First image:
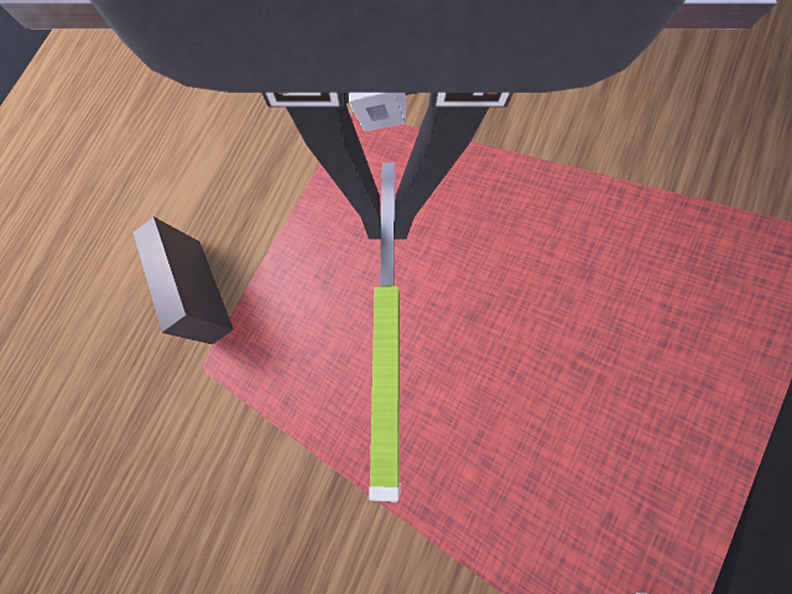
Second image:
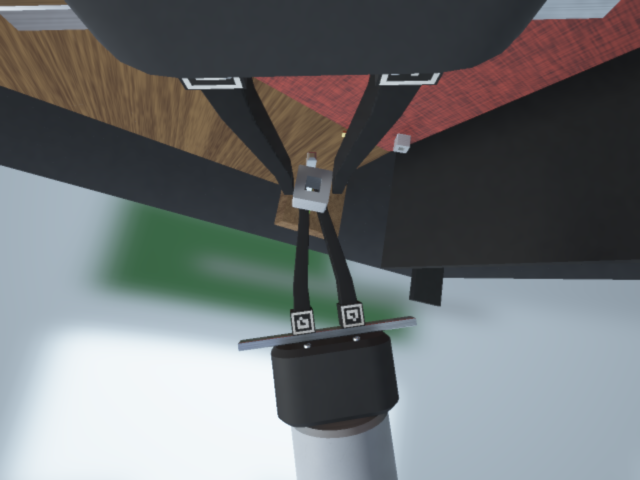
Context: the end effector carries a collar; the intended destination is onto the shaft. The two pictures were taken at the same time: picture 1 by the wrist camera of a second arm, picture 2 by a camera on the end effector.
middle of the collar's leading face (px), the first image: (378, 113)
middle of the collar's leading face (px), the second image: (310, 194)
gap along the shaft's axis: 6 mm
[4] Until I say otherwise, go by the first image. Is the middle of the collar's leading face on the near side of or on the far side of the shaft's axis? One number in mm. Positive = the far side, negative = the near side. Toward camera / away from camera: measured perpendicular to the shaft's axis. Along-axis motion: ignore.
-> -29
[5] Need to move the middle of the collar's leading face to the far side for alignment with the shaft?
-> yes
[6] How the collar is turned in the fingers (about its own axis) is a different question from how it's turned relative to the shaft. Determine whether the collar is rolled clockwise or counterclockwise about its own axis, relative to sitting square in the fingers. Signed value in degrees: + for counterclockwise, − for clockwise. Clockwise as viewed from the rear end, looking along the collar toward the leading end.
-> -11
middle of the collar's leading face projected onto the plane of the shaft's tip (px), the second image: (310, 197)
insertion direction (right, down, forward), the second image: [-0.07, 0.21, 0.98]
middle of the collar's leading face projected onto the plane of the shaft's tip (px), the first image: (377, 123)
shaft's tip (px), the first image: (388, 163)
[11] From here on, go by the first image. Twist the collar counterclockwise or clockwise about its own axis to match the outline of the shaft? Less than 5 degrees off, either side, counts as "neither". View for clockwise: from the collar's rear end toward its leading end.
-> counterclockwise
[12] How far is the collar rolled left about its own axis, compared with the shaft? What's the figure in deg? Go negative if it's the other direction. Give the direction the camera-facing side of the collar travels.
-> 11
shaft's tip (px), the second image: (312, 155)
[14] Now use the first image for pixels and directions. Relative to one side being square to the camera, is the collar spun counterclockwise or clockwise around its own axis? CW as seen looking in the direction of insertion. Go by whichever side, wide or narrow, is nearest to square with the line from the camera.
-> clockwise
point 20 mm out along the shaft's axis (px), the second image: (314, 140)
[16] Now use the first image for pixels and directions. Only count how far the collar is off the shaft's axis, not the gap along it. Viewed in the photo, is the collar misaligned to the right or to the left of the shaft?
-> Left
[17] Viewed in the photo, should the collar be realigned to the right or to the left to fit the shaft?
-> Right
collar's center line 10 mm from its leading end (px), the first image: (378, 94)
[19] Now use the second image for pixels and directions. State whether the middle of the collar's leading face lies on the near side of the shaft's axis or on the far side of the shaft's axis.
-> near side
